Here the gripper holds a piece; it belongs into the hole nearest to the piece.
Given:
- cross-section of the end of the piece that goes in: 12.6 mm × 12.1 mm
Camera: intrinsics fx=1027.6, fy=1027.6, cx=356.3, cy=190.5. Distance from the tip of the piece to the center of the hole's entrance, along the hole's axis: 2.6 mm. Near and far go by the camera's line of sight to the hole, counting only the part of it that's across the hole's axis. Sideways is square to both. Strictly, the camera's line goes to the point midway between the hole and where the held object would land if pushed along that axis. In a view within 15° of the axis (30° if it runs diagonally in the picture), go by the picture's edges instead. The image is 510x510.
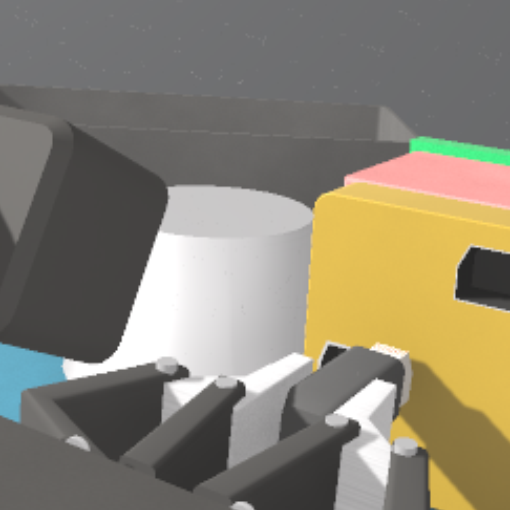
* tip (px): (390, 370)
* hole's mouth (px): (342, 371)
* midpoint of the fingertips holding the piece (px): (339, 402)
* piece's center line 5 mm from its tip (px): (382, 376)
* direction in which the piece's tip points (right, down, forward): [0.44, -0.16, 0.88]
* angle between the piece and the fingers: 0.8°
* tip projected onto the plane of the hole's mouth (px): (394, 366)
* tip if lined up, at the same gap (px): (337, 375)

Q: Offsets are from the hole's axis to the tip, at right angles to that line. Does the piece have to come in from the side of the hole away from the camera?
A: No

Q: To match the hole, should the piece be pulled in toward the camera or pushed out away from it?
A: Pushed out
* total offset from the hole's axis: 15.7 mm
